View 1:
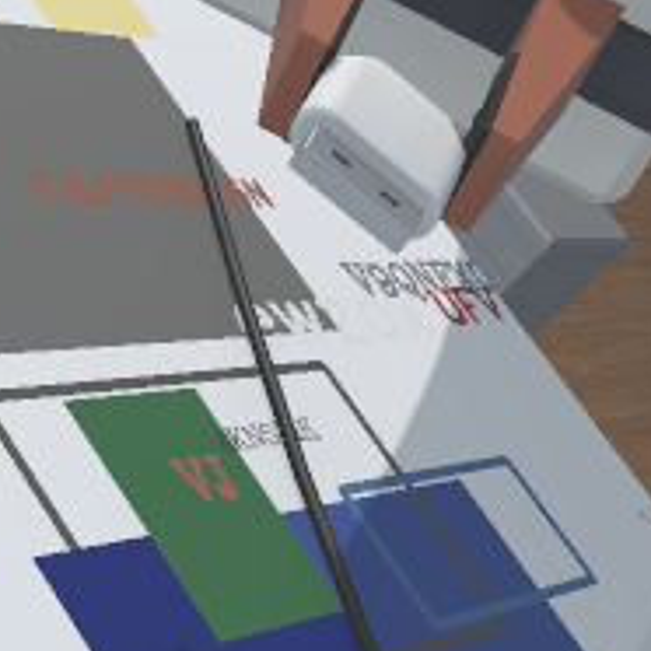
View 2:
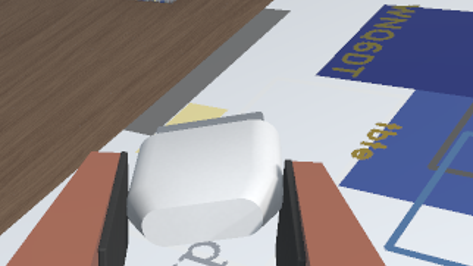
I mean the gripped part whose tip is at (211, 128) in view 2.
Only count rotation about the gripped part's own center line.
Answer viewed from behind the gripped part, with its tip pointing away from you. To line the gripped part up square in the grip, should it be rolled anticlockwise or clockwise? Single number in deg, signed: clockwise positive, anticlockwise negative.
13
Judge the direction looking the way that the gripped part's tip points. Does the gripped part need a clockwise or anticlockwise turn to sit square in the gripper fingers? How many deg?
clockwise, 13°
